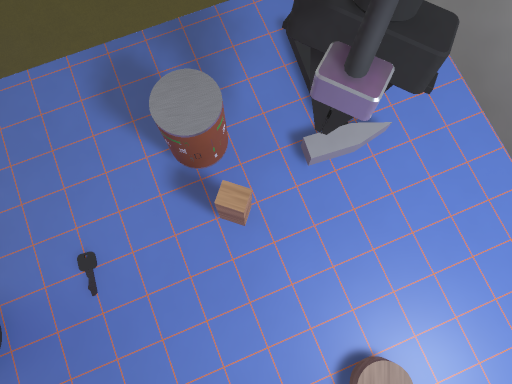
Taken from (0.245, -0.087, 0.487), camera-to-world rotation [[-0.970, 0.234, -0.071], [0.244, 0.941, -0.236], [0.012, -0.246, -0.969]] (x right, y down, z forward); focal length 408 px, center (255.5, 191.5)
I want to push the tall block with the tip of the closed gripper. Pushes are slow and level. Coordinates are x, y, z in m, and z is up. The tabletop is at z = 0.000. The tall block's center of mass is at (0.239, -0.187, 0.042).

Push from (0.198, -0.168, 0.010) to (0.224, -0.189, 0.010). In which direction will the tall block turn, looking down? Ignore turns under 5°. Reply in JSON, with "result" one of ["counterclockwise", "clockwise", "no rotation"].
{"result": "counterclockwise"}
